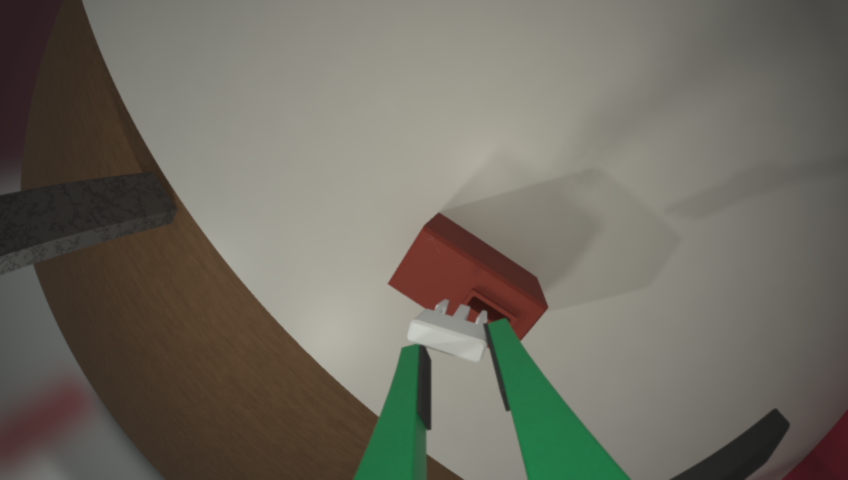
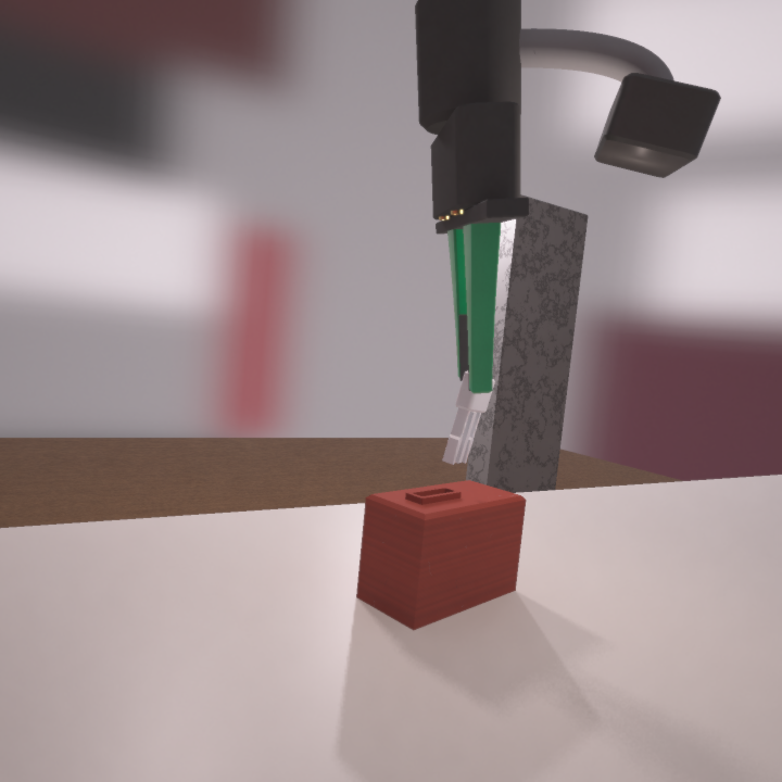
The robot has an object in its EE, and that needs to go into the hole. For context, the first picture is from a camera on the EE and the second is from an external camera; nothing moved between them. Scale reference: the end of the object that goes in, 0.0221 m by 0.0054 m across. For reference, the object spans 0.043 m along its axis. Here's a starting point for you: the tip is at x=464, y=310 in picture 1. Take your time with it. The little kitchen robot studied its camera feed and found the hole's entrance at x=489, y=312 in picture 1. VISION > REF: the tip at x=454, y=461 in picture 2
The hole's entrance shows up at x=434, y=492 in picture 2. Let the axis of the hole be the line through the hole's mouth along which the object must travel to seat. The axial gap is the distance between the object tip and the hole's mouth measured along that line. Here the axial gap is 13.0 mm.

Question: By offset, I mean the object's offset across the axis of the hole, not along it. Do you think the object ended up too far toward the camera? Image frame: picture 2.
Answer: No

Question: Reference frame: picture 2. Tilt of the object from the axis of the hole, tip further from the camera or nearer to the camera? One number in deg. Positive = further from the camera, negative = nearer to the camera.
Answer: -2.2

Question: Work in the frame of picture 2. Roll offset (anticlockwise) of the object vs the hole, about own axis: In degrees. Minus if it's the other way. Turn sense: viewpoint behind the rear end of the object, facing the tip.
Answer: 19.5

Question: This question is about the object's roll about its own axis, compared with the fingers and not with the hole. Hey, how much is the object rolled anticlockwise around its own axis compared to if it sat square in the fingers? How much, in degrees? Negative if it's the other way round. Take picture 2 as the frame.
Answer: -32.4

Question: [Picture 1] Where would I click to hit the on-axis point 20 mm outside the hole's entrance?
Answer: x=488, y=332

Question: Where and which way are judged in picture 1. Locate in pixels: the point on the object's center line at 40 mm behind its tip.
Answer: x=447, y=340

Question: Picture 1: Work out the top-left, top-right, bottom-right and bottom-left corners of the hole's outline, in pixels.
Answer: x=473, y=295, x=512, y=320, x=504, y=329, x=466, y=305

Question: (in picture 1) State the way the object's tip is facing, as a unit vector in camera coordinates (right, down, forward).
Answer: [0.25, -0.03, 0.97]

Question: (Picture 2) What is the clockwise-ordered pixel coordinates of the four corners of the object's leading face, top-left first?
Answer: x=442, y=460, x=456, y=459, x=466, y=463, x=452, y=464

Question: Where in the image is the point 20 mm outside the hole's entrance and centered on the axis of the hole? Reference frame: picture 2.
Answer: x=438, y=448

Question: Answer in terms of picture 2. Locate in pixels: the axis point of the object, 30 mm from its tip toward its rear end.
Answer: x=473, y=401

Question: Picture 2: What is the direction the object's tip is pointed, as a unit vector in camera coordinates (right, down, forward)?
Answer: [-0.29, 0.96, 0.06]

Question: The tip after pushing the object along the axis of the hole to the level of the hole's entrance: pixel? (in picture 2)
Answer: x=451, y=488

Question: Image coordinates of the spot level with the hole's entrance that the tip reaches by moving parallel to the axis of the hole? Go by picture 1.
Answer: x=466, y=299
